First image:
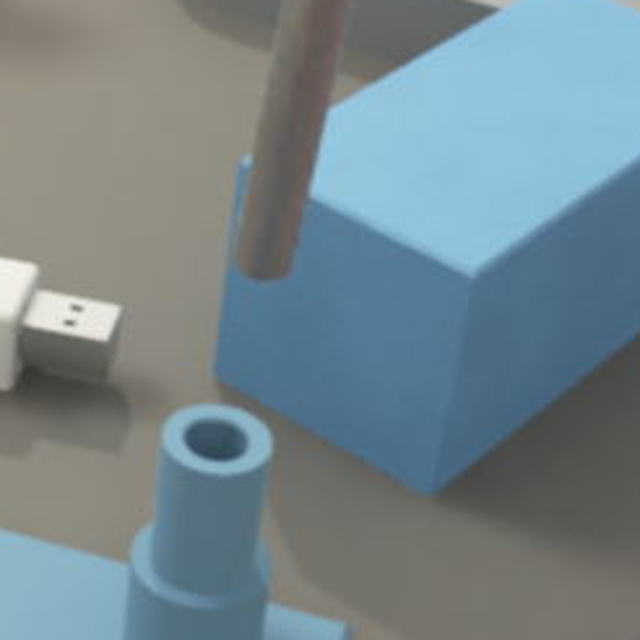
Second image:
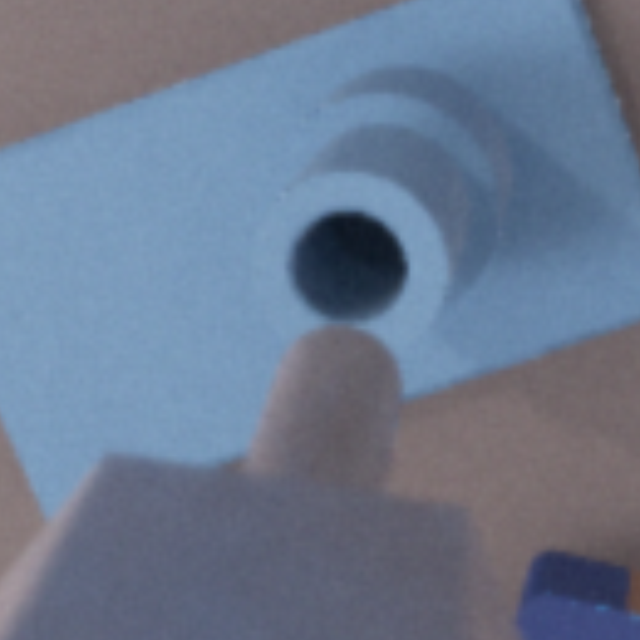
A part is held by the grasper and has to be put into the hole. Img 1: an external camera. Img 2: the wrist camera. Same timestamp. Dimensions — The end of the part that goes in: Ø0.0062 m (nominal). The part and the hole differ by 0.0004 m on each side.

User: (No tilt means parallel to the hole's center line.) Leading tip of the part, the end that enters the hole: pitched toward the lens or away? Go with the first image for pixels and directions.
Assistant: Away
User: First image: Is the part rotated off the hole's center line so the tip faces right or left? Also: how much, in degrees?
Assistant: left, 4 degrees
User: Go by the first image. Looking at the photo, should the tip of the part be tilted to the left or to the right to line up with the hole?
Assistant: To the right.
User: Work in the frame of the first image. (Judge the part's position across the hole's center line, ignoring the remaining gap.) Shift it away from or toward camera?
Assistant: Away
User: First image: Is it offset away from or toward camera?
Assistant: Toward
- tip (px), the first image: (260, 268)
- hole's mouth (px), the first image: (217, 438)
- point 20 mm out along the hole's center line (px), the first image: (236, 283)
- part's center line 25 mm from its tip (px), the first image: (307, 50)
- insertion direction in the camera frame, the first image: [-0.03, 0.79, 0.61]
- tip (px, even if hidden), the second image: (340, 381)
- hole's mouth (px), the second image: (349, 268)
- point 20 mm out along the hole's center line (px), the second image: (297, 359)
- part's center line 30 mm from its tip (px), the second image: (283, 613)
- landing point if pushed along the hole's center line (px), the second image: (393, 272)
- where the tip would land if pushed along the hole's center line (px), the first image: (235, 450)
